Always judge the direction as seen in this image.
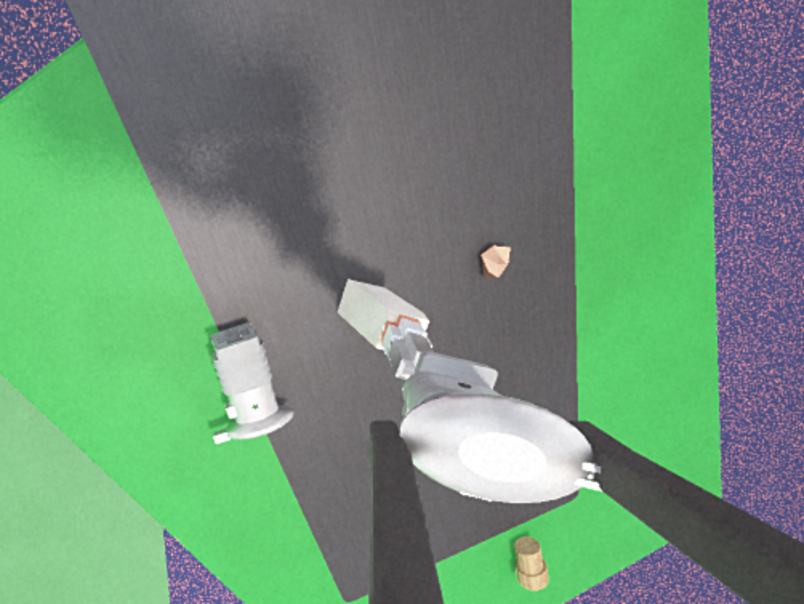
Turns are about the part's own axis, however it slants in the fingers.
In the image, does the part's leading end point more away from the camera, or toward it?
away
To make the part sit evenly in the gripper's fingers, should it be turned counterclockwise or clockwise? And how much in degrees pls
counterclockwise, 12.4°
